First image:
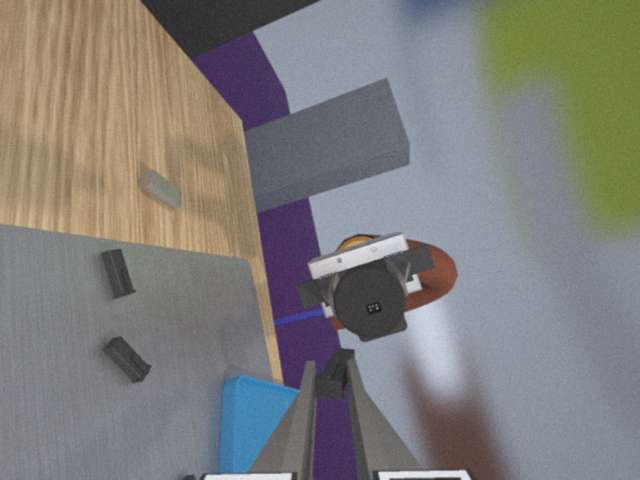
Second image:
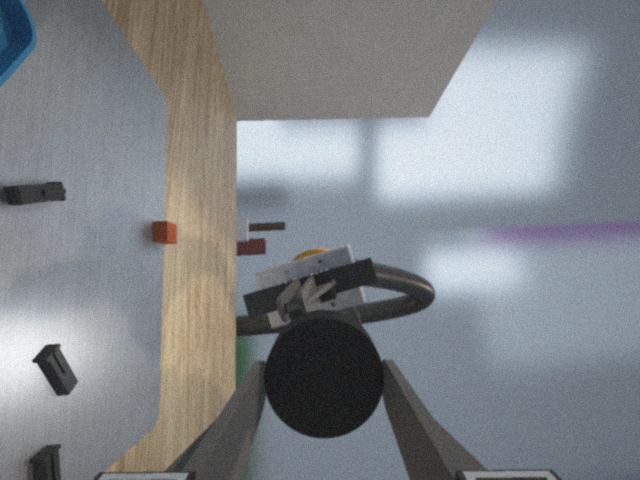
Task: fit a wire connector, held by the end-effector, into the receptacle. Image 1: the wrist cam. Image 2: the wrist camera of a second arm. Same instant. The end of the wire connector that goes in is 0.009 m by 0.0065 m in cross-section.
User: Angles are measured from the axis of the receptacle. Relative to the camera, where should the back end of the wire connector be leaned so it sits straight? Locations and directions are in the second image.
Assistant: Toward the camera

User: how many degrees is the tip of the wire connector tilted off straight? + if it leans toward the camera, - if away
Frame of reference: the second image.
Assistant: +2°

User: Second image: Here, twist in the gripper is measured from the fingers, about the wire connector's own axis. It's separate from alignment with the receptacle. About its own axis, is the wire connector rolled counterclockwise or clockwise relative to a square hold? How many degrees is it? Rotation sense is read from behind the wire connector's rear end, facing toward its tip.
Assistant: 1° counterclockwise

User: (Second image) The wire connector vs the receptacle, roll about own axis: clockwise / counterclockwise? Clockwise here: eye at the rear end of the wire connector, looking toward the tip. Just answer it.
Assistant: Clockwise

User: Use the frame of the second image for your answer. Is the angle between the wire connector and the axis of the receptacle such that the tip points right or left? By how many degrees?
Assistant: 11° right

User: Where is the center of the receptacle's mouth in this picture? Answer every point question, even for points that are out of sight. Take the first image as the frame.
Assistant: [373, 308]

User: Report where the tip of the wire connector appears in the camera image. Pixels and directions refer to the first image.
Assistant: [345, 355]

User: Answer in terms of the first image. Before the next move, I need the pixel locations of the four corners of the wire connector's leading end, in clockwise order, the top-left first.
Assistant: [335, 347], [354, 348], [355, 363], [335, 361]

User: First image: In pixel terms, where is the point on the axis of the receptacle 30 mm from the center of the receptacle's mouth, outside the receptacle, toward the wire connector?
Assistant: [377, 322]

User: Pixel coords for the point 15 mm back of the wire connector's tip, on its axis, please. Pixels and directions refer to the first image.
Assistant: [337, 371]

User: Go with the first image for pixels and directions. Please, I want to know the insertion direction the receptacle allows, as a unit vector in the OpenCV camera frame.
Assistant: [0.11, -0.03, 0.99]

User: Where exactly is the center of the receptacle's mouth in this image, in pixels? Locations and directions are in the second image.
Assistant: [327, 351]

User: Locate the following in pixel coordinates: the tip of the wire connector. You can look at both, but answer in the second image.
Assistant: [296, 315]

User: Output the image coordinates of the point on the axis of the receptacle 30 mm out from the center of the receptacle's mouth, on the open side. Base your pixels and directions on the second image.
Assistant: [326, 331]

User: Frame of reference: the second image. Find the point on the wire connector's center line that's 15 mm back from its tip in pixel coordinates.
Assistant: [294, 310]

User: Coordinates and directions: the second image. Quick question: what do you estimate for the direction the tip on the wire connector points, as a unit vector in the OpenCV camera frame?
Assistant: [0.19, -0.01, -0.98]

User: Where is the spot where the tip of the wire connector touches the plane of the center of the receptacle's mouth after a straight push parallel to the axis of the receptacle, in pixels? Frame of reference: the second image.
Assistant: [286, 347]

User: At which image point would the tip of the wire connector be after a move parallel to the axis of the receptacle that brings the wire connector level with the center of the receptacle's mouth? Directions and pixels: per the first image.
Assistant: [347, 319]
